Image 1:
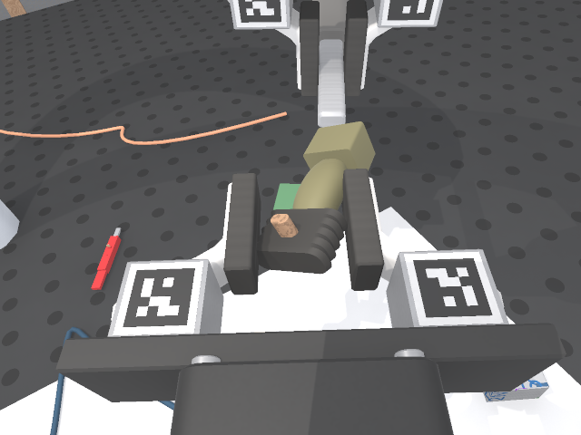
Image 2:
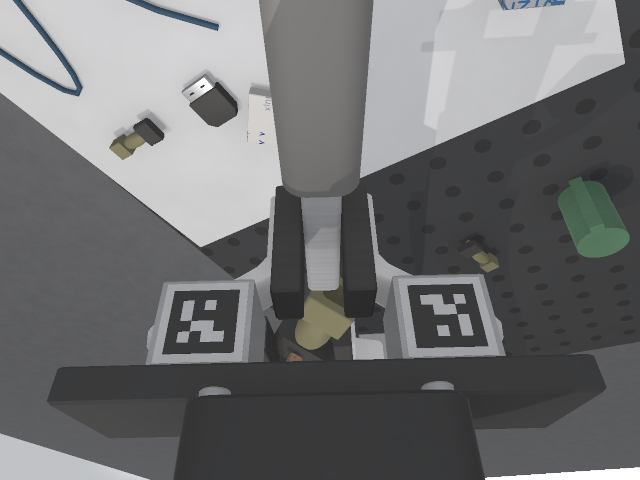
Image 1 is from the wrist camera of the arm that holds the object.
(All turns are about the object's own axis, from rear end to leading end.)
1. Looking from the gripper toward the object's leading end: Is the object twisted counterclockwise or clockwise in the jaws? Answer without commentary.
counterclockwise

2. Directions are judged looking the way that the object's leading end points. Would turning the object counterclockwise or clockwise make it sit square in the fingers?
clockwise

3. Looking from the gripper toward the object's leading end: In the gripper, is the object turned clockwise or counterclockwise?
counterclockwise

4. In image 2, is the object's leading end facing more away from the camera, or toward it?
toward

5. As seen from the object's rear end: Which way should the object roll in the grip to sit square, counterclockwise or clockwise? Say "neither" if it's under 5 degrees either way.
clockwise
